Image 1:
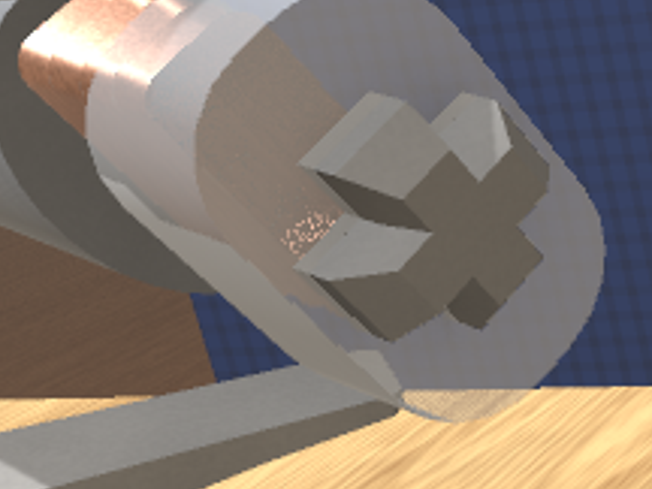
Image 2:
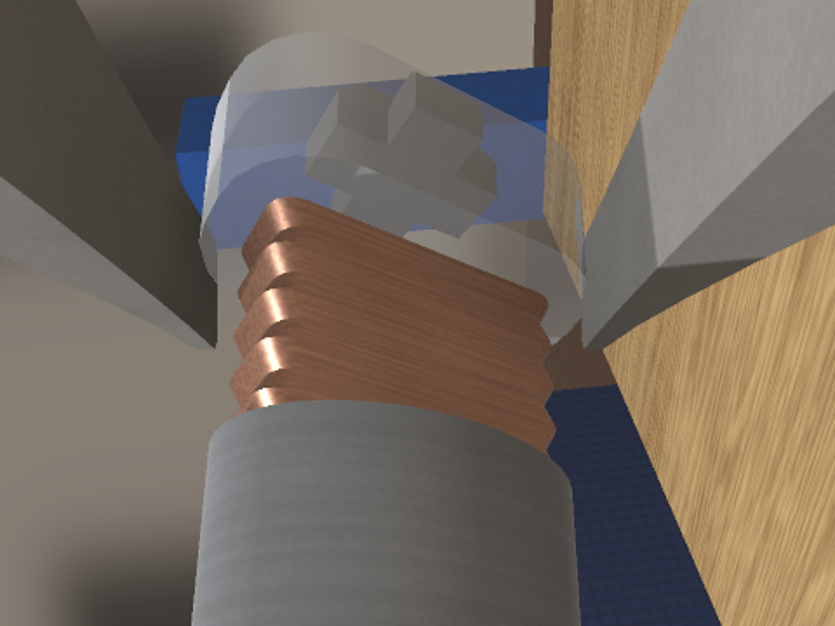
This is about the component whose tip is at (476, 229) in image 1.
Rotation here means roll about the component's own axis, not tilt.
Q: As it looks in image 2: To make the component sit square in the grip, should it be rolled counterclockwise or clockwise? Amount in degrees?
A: Counterclockwise, 30°
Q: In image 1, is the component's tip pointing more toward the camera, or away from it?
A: Toward
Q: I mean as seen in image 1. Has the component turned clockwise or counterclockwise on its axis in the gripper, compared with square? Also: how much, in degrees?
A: Counterclockwise, 30°
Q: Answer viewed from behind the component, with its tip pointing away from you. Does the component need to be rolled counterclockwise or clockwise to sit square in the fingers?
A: Counterclockwise
